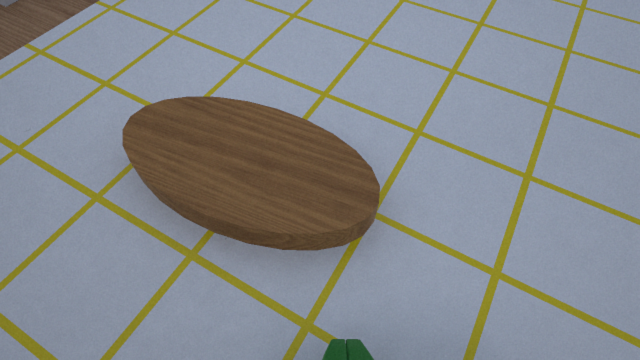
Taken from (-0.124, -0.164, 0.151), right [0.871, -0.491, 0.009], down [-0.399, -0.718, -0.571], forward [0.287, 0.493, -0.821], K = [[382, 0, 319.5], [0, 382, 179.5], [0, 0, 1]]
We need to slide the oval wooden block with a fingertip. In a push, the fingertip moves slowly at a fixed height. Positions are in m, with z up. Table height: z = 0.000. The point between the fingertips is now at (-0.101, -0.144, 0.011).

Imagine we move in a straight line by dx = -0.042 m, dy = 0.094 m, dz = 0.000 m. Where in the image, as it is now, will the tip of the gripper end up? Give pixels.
(149, 193)

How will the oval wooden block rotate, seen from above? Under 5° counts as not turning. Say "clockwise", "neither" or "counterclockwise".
neither
